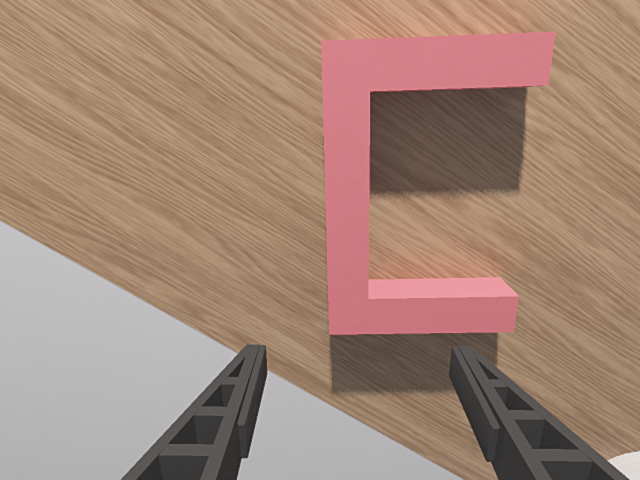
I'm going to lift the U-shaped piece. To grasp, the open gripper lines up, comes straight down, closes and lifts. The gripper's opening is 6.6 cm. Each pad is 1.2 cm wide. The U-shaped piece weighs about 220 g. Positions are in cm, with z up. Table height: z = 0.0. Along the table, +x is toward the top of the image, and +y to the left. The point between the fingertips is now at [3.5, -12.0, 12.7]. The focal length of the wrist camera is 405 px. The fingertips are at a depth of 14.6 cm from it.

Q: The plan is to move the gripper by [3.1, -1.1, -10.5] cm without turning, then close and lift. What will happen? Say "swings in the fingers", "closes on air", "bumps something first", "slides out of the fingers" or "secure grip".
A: secure grip

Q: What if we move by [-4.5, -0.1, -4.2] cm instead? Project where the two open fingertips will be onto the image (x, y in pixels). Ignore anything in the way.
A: [285, 386] and [418, 387]

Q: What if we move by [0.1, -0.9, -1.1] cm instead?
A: [293, 340] and [464, 341]

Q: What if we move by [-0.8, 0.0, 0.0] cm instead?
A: [267, 377] and [447, 379]

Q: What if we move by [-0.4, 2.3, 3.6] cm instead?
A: [166, 446] and [400, 449]

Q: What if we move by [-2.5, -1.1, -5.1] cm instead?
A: [306, 342] and [439, 343]
